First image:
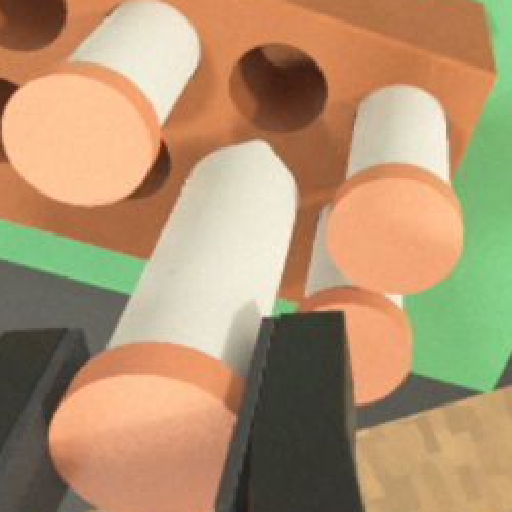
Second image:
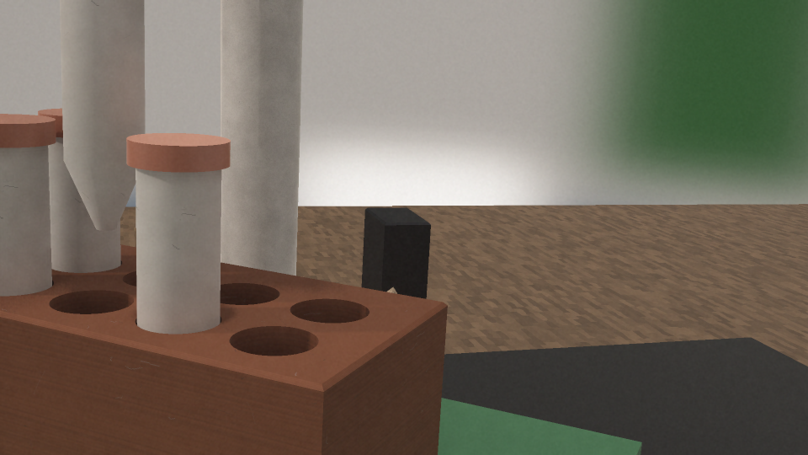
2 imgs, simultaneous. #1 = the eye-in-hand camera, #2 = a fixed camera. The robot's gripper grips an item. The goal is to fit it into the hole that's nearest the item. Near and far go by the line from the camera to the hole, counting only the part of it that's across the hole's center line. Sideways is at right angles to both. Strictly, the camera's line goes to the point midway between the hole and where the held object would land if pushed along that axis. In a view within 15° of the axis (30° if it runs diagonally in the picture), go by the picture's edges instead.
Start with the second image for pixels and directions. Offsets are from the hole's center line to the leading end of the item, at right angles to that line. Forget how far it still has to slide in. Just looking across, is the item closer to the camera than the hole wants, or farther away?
farther away
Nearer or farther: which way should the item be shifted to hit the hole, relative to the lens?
Nearer
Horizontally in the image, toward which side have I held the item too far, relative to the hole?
The right.
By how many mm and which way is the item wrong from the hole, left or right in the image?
4.0 mm right
